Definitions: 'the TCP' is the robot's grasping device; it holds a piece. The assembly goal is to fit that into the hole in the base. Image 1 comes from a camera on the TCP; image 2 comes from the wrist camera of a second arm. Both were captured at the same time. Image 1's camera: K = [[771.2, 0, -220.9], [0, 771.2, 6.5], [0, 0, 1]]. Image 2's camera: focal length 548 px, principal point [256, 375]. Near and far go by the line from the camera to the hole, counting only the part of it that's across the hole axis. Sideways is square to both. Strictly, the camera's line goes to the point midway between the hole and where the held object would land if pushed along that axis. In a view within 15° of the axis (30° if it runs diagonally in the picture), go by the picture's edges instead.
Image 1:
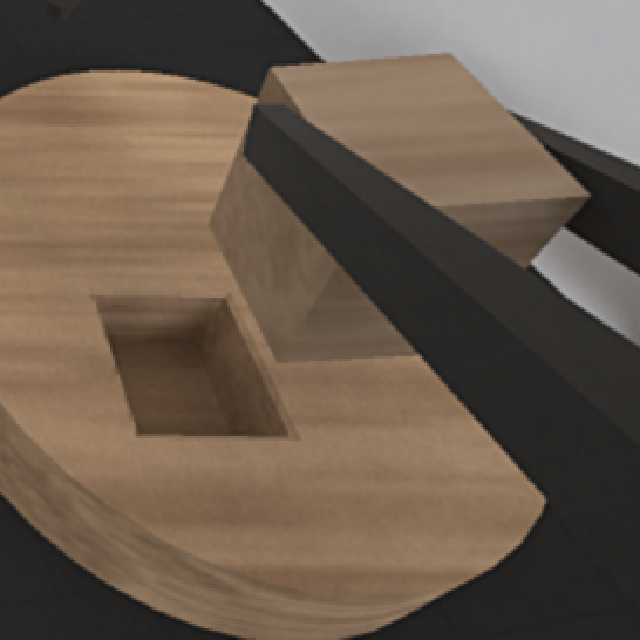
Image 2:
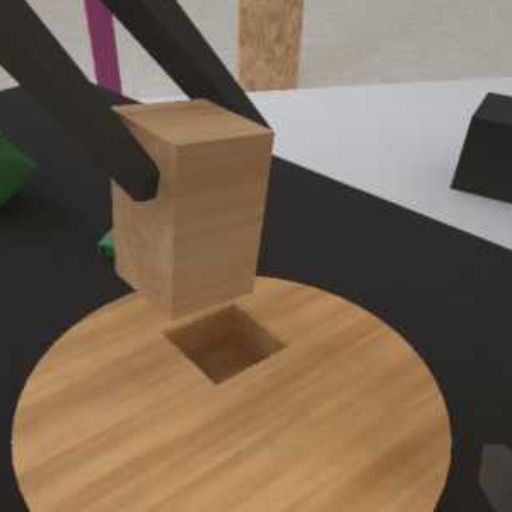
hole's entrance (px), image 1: [186, 358]
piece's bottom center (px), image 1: [318, 283]
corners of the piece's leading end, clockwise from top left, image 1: [208, 224], [354, 214], [448, 353], [277, 363]
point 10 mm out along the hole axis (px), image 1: [208, 325]
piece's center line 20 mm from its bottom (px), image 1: [371, 196]
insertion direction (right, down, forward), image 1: [0.00, 0.78, 0.63]
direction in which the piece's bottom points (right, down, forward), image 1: [0.12, 0.76, 0.63]
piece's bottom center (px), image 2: [184, 282]
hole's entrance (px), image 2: [225, 338]
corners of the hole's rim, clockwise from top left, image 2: [164, 333], [233, 301], [287, 344], [216, 382]
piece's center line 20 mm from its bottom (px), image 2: [188, 191]
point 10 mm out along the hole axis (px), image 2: [225, 307]
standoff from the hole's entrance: 22 mm
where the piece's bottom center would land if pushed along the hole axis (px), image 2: [189, 356]
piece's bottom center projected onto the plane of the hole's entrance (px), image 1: [257, 360]
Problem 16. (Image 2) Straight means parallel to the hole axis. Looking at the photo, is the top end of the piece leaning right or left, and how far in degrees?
Right, 5.3°
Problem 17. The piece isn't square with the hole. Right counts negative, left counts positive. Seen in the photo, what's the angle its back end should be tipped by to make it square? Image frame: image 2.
5.3°
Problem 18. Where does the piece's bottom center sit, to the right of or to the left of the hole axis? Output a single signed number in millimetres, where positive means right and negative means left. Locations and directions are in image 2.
-9
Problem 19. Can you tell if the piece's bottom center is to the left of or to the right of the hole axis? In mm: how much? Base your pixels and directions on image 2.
9 mm left
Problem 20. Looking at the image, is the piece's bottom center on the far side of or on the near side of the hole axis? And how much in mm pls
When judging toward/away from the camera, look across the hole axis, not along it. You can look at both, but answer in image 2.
6 mm to the near side
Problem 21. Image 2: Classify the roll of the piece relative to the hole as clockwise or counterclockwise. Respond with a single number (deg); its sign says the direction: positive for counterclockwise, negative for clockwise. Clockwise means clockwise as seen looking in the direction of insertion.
1.0
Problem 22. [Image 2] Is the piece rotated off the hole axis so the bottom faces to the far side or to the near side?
near side
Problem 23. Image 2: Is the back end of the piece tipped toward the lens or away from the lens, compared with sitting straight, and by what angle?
Away from the lens, 4.6°
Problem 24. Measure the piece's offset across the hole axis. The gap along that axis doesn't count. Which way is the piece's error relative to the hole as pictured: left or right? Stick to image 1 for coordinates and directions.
Right
